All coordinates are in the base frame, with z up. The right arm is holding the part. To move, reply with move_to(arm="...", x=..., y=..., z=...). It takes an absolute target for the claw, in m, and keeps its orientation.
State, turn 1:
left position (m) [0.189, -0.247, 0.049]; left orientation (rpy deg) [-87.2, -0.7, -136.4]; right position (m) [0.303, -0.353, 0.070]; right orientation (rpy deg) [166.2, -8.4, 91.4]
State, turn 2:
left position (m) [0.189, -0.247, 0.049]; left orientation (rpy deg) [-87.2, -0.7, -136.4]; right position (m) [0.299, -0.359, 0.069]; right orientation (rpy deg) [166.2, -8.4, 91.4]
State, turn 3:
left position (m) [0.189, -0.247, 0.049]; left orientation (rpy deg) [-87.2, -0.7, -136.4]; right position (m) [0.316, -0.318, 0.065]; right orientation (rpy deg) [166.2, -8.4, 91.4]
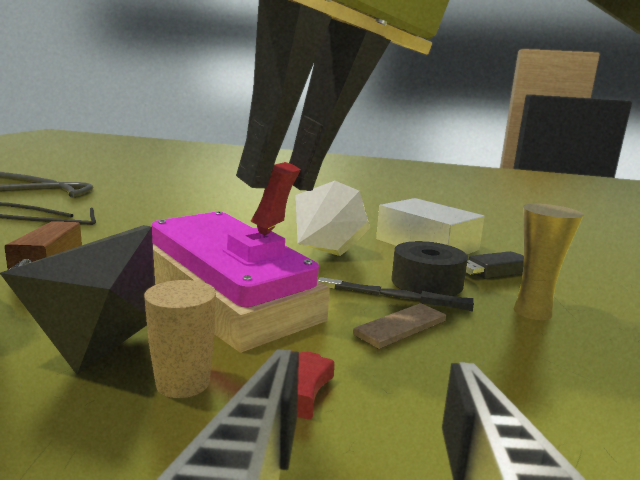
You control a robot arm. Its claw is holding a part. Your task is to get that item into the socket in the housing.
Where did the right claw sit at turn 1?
[0.303, -0.353, 0.070]
